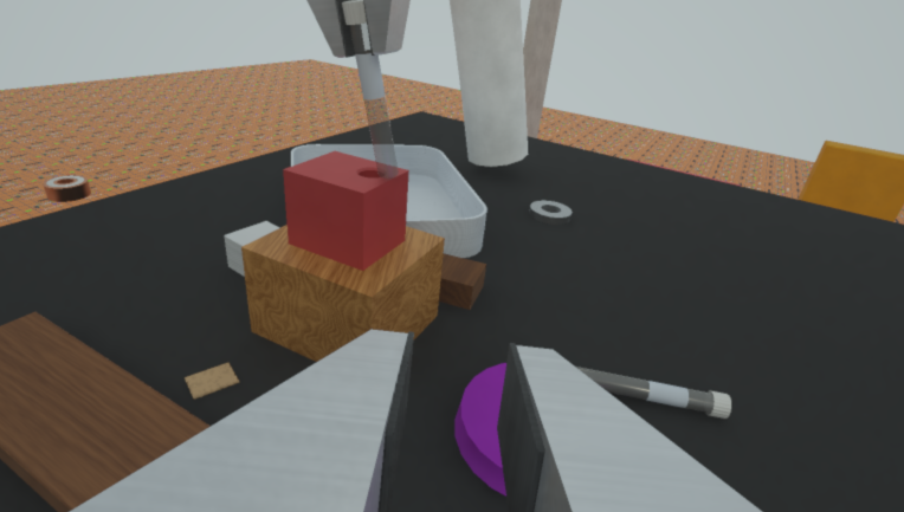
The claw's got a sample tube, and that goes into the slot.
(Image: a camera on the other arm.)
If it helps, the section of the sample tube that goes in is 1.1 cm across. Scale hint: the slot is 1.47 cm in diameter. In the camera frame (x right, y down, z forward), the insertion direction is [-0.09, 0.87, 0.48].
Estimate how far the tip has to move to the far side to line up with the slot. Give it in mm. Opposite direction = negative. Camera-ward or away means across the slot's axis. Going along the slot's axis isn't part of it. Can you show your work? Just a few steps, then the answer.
Tip at (388, 174), slot at (371, 172)
Gap along the axis ≈ 1.8 mm
Pushed straight in, it lands at (388, 177)
Its miss has a component of 4.5 px to the near side
Scale that way ≈ 0.63 px/mm
Offset = 4.5 / 0.63 = 7.1 mm
=> +7.1
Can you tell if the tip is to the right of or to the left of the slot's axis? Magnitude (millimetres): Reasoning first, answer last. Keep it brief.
Tip at (388, 174), slot at (371, 172)
Gap along the axis ≈ 1.8 mm
Pushed straight in, it lands at (388, 177)
Its miss has a component of 17.0 px right
Scale that way ≈ 1.82 px/mm
Offset = 17.0 / 1.82 = 9.3 mm
=> Right, 9.3 mm
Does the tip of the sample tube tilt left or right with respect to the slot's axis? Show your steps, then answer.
Tip at (388, 174)
50 mm back along its center line: (371, 81)
If it were straight, that would be at (392, 79)
The difference has a component of 20.5 px left
At about 2.03 px/mm, that's 20.5 / 2.03 = 10.1 mm
Its upper end leans asin(10.1 / 50) = 12° that way, so its tip points right
=> Right
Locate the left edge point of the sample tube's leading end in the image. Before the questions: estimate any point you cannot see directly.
(379, 175)
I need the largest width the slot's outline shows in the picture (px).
26 px
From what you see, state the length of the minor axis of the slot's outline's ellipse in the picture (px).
9 px
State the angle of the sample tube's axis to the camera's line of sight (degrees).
68 deg
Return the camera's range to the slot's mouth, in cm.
28.7 cm
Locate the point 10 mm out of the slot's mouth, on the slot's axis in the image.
(372, 155)
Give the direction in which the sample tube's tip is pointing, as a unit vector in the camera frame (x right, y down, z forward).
[0.11, 0.84, 0.53]
